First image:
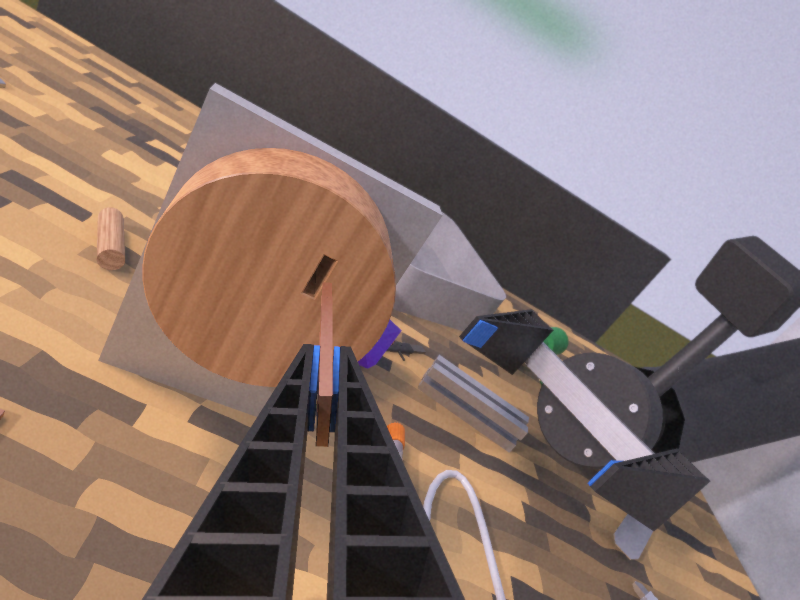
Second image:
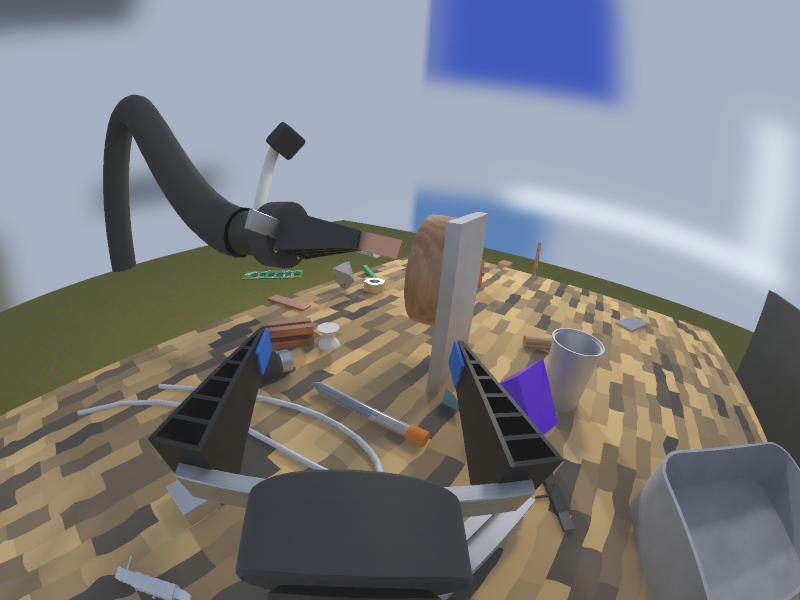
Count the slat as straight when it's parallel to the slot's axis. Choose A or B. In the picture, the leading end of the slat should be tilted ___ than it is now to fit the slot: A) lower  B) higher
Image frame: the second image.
B

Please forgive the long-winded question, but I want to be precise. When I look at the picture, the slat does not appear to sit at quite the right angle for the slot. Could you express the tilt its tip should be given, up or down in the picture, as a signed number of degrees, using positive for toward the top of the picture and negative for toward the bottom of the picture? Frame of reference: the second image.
+4°

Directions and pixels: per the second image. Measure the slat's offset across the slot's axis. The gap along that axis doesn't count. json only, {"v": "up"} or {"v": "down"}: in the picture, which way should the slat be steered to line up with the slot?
{"v": "down"}

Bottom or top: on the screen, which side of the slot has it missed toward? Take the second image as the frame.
top

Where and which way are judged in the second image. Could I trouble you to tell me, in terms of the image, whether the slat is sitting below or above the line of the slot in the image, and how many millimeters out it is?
Above, 1 mm

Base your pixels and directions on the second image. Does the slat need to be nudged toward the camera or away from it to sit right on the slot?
Away from it
